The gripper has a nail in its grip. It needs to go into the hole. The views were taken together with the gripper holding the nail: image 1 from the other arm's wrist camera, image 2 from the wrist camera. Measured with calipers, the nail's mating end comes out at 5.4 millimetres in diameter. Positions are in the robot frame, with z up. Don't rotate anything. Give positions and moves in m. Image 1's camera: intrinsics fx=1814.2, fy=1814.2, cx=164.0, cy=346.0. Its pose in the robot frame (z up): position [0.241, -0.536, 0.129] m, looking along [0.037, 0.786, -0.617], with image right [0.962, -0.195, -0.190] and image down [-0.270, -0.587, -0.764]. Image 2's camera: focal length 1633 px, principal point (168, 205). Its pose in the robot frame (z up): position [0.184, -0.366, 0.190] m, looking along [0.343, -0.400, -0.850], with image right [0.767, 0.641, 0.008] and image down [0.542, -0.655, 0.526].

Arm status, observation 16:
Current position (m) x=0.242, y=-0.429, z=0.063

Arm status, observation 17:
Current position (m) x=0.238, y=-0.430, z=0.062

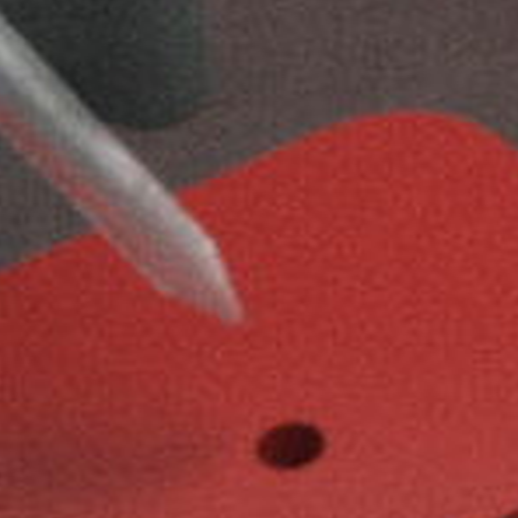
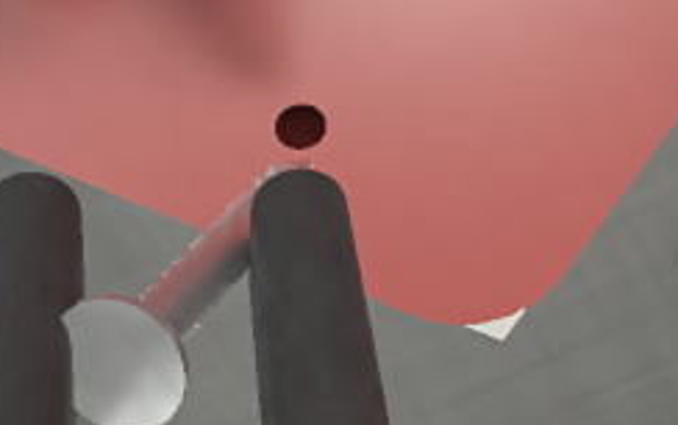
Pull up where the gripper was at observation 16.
x=0.242, y=-0.429, z=0.063
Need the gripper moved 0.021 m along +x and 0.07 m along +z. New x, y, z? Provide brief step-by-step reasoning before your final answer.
Now at x=0.238, y=-0.430, z=0.062
Move by x=0.021, y=0.000, z=0.070
x: 0.238 + 0.021 = 0.259
y: -0.430 + 0.000 = -0.430
z: 0.062 + 0.070 = 0.132
Answer: x=0.259, y=-0.430, z=0.132
